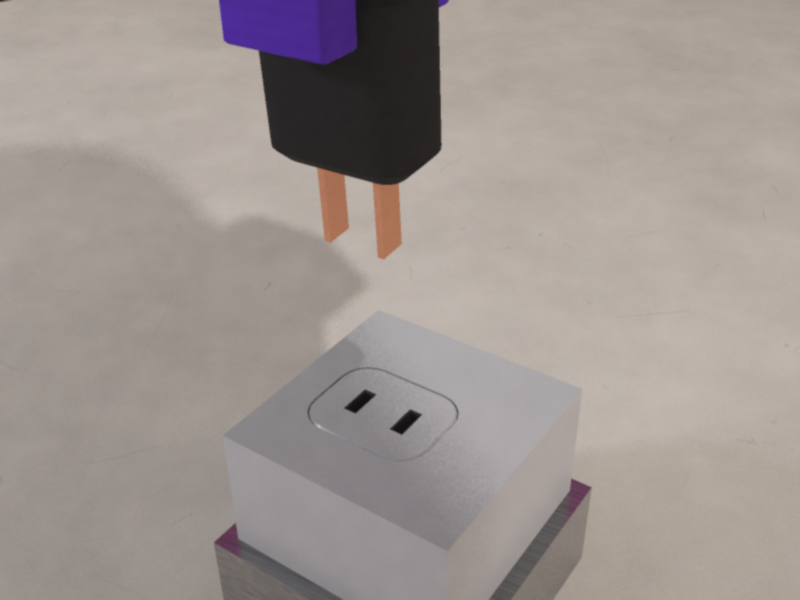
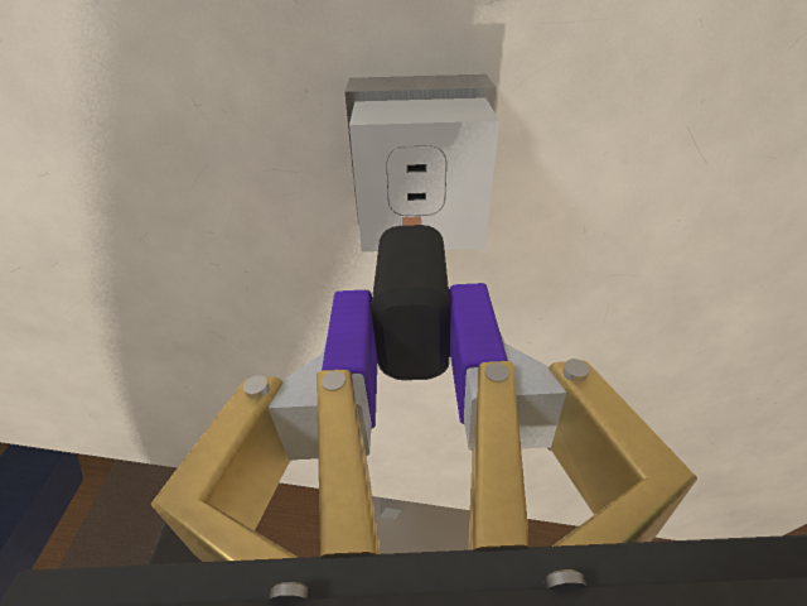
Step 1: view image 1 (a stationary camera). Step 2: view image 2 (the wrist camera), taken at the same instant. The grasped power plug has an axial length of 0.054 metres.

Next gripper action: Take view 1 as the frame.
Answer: Swing the grasped power plug's back end 2.0° to the right, pivoting on its tip. Shift the grasped power plug 3.1 mm to the right and 1.9 mm away from the viewer. Then slide it straight in.
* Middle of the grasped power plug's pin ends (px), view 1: [363, 244]
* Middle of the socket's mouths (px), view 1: [382, 411]
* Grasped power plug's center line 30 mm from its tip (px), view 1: [352, 102]
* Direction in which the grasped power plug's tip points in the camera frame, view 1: [0.04, 0.82, 0.58]
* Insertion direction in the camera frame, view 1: [0.01, 0.83, 0.56]
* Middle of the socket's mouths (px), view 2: [416, 182]
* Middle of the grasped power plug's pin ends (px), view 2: [412, 235]
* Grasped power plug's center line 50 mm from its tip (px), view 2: [412, 334]
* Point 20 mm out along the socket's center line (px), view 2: [418, 204]
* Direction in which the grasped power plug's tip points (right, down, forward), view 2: [0.02, -0.63, 0.78]
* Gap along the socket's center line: 45.1 mm
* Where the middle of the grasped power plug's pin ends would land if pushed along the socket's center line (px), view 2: [408, 180]
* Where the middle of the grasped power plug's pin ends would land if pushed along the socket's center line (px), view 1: [369, 417]
